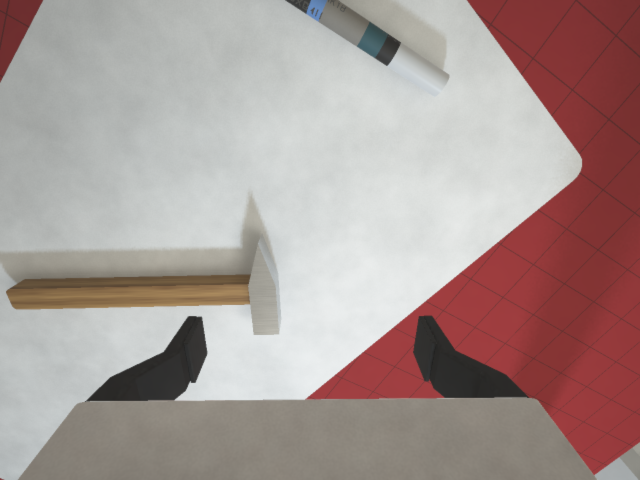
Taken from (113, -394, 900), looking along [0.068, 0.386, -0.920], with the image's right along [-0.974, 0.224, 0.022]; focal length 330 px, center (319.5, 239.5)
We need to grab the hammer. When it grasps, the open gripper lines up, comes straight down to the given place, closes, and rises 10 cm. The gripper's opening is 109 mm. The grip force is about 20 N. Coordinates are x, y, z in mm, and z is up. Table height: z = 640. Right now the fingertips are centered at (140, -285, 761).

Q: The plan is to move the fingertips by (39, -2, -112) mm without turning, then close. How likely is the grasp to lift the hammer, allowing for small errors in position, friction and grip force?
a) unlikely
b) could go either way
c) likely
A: c

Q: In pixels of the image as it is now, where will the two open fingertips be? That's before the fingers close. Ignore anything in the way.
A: (199, 253) and (330, 254)

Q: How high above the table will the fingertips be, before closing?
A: 9 mm

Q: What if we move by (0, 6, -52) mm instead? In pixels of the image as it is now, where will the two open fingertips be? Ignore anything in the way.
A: (231, 290) and (394, 290)

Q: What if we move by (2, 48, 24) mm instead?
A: (222, 441) and (436, 439)

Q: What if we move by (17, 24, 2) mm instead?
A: (189, 377) and (390, 376)

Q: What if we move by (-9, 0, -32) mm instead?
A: (235, 297) and (415, 297)
